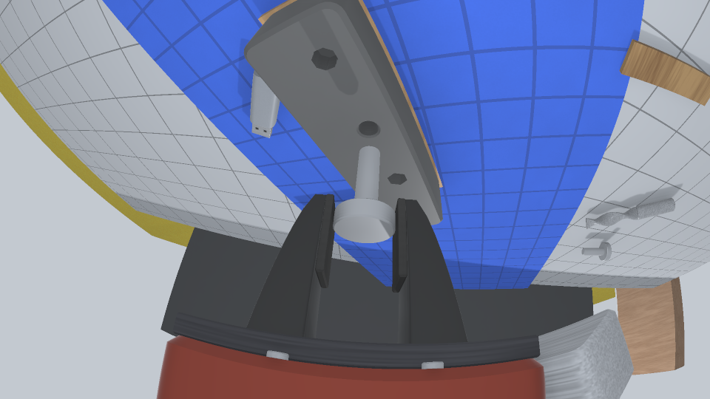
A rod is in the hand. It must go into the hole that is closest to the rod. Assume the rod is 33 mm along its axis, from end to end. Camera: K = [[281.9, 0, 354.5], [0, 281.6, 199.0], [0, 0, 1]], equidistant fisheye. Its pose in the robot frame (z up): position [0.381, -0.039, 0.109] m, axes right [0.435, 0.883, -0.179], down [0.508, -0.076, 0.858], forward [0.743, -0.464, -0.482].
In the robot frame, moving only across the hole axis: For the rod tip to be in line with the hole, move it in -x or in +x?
-x
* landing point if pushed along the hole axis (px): [370, 131]
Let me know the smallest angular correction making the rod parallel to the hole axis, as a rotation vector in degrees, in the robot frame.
[-1, 0, 0]
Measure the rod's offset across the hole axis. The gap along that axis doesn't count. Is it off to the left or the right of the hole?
right
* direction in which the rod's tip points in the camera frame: [0.09, -0.84, 0.53]
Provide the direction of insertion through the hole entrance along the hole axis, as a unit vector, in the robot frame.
[0.00, -0.12, -0.99]
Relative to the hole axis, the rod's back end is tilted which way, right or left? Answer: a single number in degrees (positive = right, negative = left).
-1.0
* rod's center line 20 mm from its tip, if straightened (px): [367, 195]
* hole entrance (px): [368, 129]
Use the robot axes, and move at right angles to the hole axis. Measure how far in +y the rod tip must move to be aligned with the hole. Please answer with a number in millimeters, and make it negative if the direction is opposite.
-0.6
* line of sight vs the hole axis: 43.3°
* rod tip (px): [369, 151]
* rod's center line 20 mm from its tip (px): [366, 195]
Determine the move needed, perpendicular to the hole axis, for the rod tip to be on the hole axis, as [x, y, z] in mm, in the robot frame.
[-1.0, -0.6, 0.1]
